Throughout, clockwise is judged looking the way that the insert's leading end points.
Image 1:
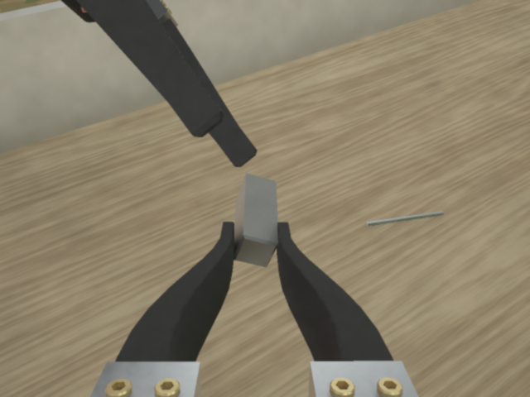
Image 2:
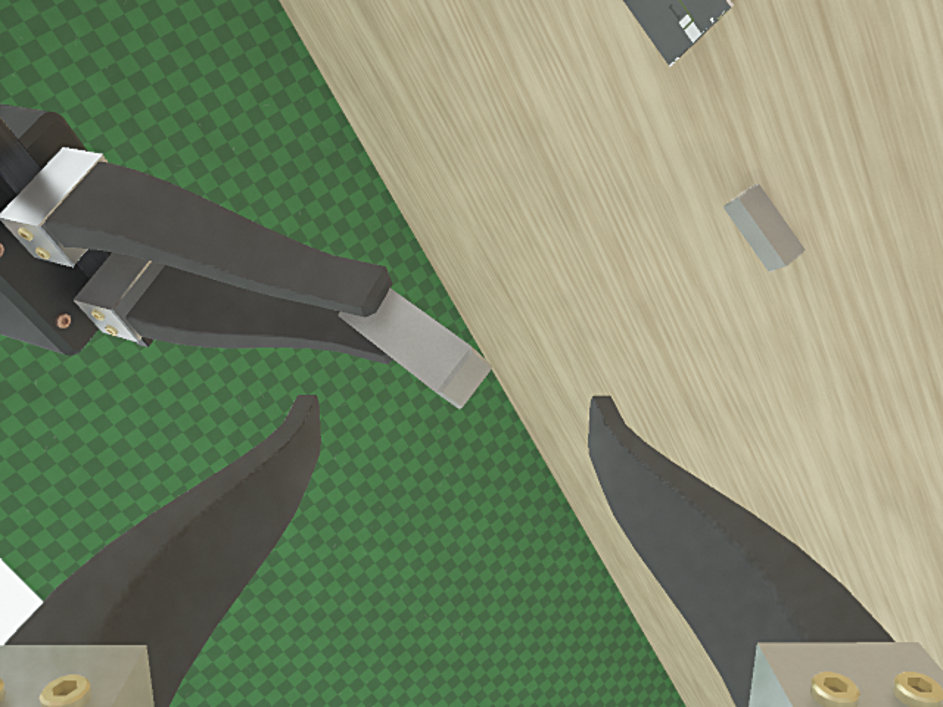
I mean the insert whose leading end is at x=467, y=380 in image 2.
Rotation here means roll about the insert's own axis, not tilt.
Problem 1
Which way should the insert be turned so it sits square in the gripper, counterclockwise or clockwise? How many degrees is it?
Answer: counterclockwise, 18 degrees
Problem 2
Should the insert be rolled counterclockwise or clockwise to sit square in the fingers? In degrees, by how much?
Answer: counterclockwise, 18 degrees
